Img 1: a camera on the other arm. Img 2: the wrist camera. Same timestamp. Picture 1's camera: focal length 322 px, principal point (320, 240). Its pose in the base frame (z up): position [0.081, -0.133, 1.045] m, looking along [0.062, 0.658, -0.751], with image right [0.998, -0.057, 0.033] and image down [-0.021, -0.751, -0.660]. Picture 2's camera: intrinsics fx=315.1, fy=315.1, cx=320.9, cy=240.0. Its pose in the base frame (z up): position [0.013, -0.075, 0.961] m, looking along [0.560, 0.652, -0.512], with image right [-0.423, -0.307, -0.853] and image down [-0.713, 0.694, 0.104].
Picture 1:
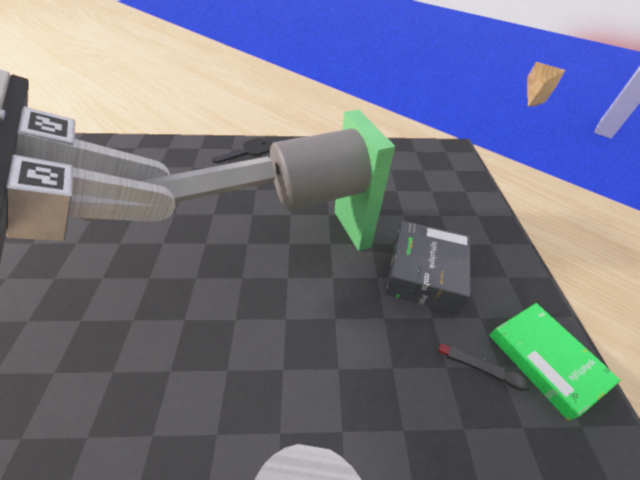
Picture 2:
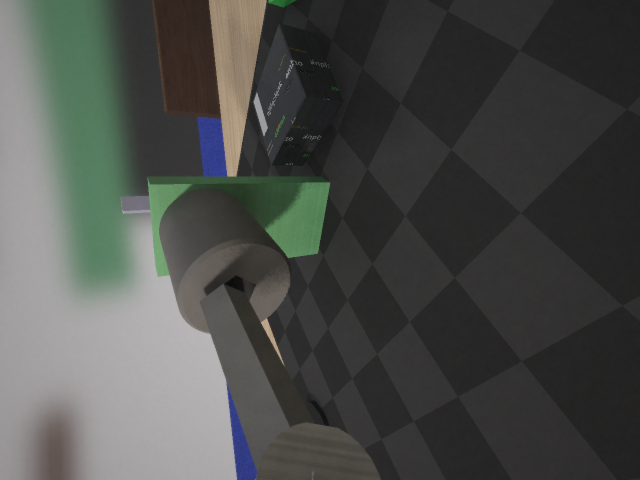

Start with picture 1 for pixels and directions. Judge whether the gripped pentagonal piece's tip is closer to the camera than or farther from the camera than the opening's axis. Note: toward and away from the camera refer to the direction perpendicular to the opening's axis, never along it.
Closer

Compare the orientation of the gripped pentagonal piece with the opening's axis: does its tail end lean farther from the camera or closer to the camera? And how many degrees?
0°
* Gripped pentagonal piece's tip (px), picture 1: (271, 169)
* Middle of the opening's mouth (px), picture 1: (278, 174)
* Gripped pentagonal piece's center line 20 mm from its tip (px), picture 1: (234, 176)
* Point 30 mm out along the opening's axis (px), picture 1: (223, 186)
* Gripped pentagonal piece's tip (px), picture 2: (222, 302)
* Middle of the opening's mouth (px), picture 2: (235, 294)
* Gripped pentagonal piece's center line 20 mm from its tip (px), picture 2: (242, 348)
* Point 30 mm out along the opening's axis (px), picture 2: (269, 362)
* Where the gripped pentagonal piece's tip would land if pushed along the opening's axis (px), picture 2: (219, 295)
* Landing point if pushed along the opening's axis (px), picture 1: (278, 167)

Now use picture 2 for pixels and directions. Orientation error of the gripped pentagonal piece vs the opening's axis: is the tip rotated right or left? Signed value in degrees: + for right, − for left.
0

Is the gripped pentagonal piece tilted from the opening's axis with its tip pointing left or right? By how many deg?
0°

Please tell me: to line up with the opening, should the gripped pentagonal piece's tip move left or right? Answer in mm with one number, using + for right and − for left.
4

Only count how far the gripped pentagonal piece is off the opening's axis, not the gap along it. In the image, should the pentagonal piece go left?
No
